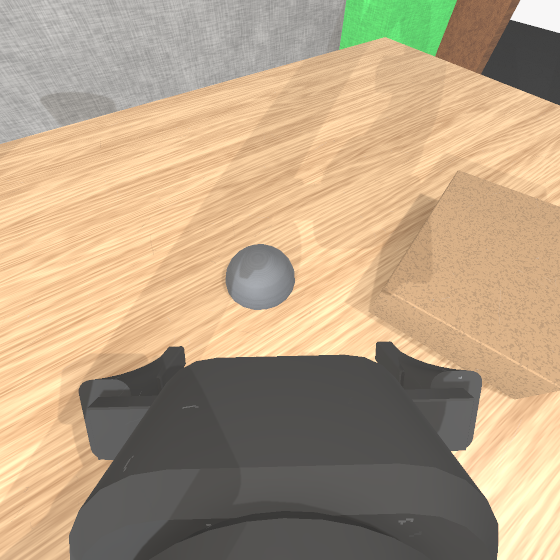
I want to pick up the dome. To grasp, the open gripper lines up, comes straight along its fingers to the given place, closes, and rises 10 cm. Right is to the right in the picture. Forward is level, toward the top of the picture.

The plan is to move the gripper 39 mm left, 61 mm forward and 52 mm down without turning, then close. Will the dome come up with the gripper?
No.
